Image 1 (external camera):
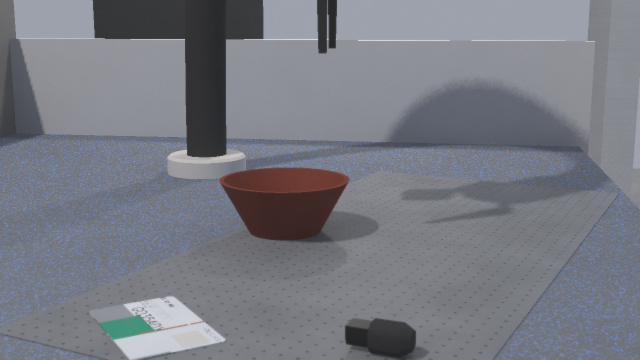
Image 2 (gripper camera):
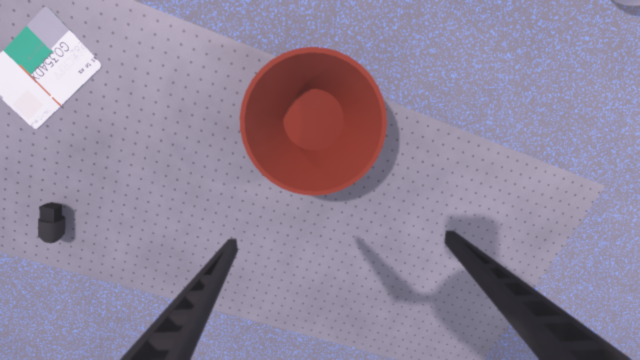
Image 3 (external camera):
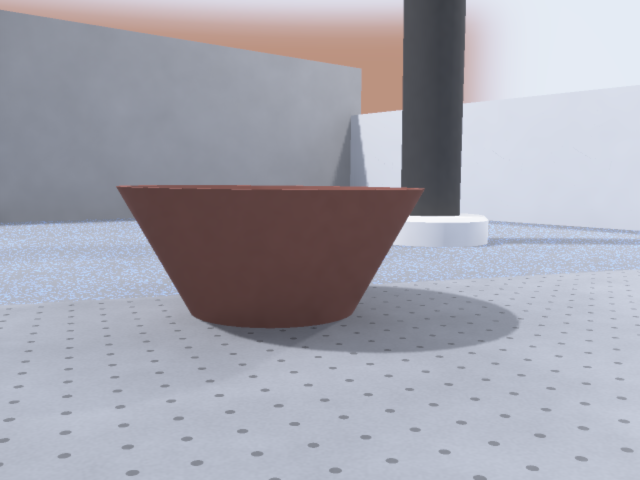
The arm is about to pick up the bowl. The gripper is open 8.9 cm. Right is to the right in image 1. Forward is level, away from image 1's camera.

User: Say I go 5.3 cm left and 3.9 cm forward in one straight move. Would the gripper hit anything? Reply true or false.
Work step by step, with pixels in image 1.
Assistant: Path of the gripper's tip: [327, 50] to [265, 48]
Height above the table: 14.9 cm to 14.9 cm
Nothing is in the way.
Answer: false
